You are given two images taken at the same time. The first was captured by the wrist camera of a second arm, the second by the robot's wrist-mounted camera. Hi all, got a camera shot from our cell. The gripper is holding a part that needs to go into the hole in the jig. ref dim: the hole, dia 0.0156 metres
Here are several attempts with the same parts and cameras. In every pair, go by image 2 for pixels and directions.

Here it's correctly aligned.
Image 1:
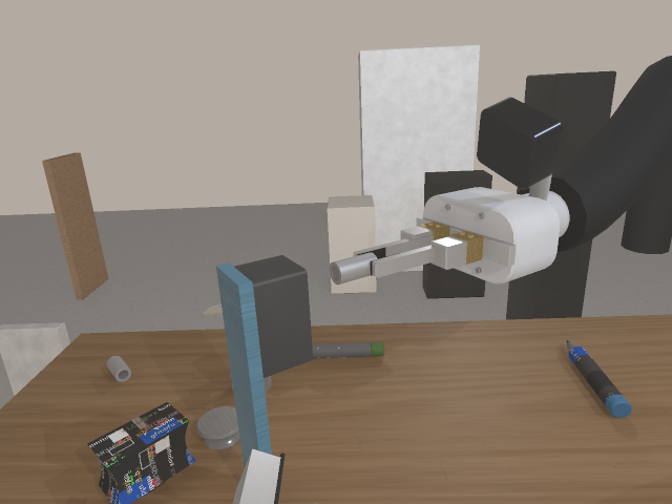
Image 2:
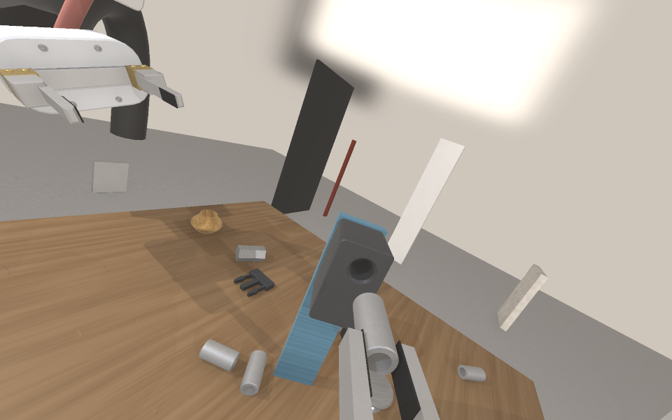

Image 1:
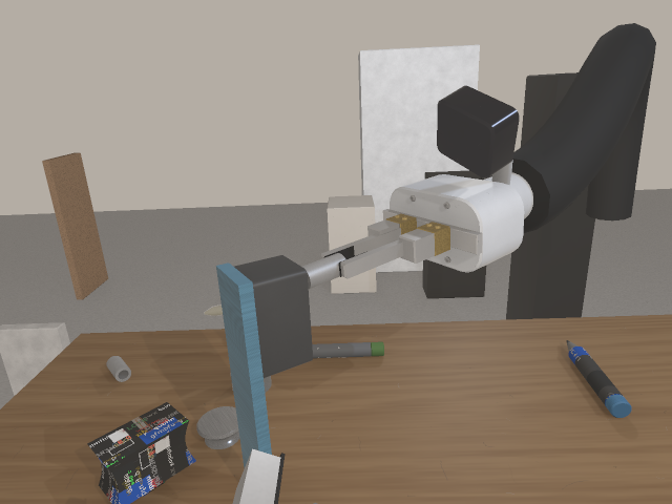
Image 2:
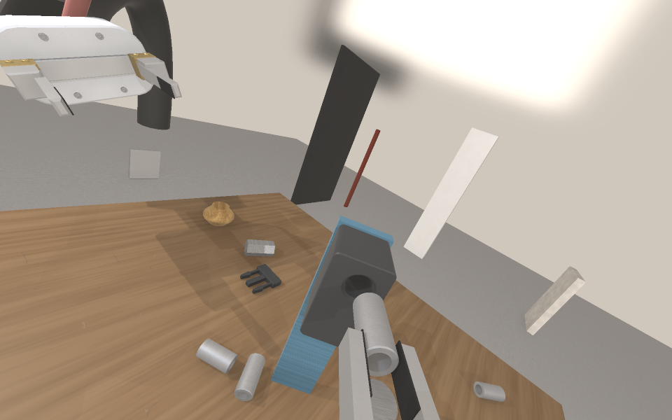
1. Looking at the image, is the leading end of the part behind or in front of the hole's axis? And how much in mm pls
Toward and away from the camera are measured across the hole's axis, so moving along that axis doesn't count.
Behind, 2.1 mm
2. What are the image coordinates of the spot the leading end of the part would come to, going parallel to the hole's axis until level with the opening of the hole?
(367, 292)

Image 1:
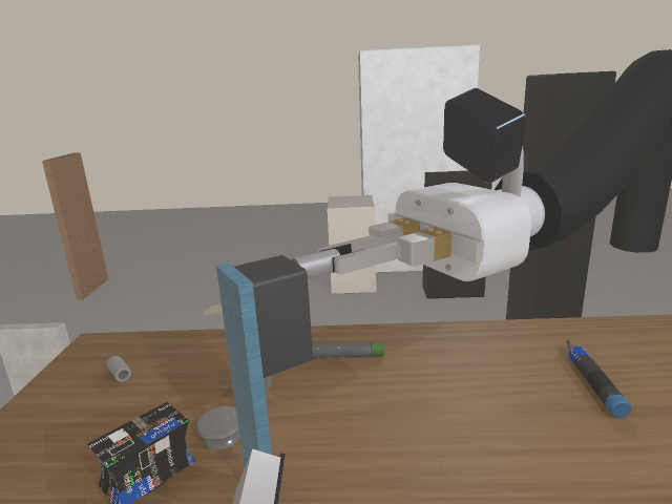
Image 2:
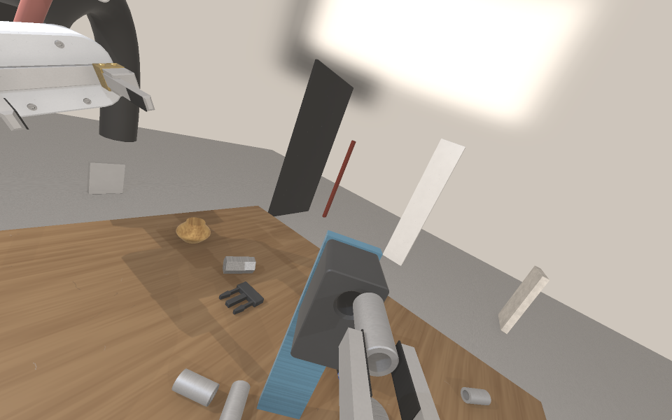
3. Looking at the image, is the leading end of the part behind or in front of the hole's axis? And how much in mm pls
In front, 2.9 mm
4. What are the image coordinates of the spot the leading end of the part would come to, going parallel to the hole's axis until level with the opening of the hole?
(367, 299)

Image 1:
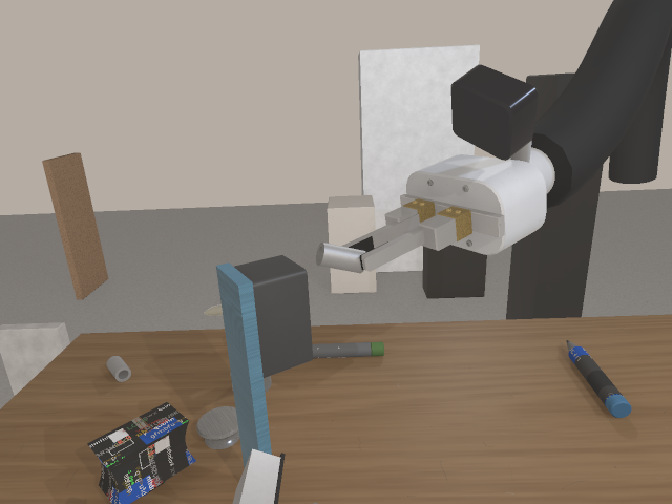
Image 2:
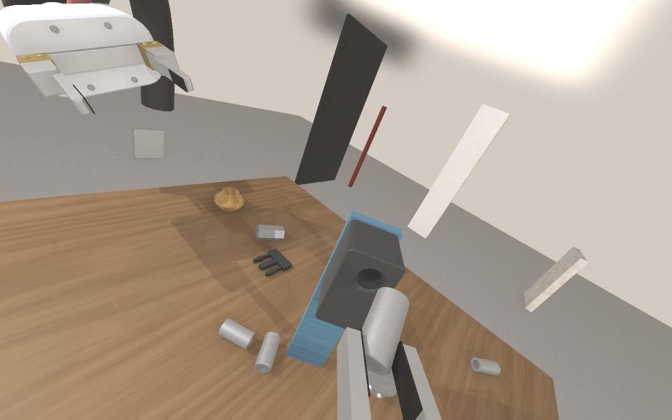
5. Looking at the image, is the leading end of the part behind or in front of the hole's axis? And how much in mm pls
In front, 9.7 mm
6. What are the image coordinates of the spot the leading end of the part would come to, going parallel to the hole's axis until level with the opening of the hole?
(388, 266)

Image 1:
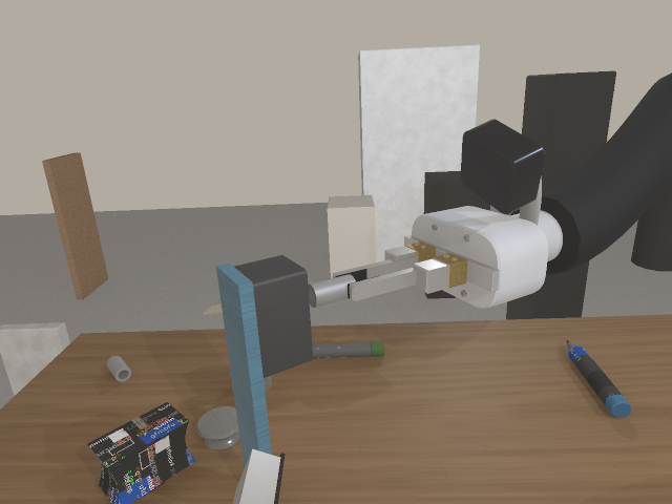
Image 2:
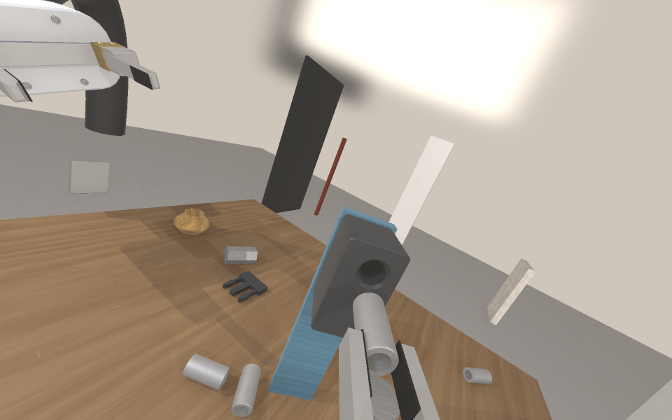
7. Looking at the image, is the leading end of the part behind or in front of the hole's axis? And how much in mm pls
Behind, 8.5 mm
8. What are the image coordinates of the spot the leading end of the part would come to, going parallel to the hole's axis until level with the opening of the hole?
(364, 290)
